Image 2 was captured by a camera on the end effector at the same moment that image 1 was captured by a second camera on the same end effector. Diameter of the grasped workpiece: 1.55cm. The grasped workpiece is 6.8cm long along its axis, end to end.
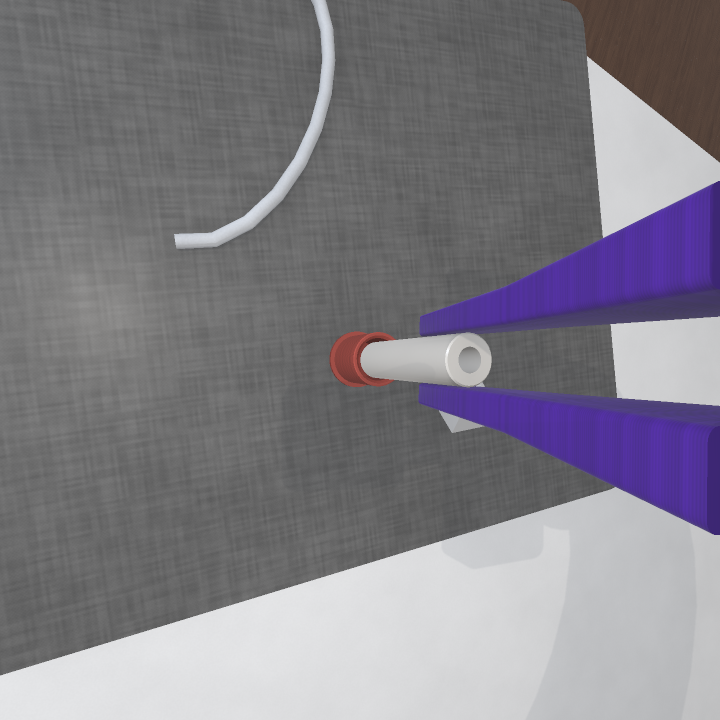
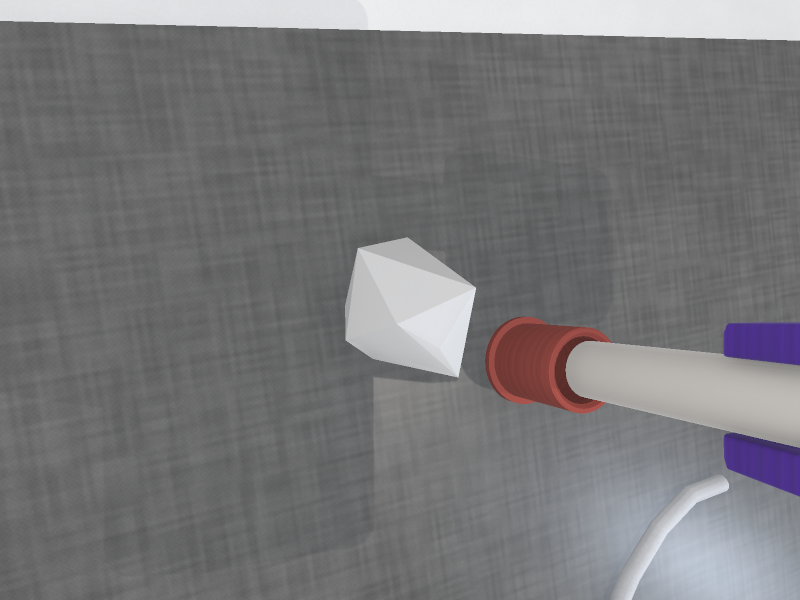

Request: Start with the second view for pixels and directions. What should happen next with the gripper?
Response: It's lined up and straight, so slide it straight in.
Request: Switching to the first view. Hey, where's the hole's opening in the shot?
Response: (379, 359)
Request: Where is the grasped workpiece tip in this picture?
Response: (377, 359)
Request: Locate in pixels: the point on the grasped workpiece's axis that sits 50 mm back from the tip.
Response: (436, 359)
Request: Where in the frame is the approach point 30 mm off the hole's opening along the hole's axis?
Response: (410, 359)
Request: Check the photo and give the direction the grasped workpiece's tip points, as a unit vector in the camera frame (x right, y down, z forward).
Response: [-0.34, 0.00, 0.94]
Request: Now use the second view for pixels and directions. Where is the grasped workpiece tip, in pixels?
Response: (589, 369)
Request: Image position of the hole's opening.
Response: (585, 370)
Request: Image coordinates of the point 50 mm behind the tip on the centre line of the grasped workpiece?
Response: (760, 397)
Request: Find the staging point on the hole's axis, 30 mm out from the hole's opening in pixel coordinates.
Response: (673, 385)
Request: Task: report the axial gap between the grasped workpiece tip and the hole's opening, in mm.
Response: 0.1 mm
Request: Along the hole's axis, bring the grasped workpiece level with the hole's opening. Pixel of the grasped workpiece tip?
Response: (588, 369)
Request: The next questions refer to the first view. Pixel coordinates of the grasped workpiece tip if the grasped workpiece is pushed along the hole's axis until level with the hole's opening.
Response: (377, 359)
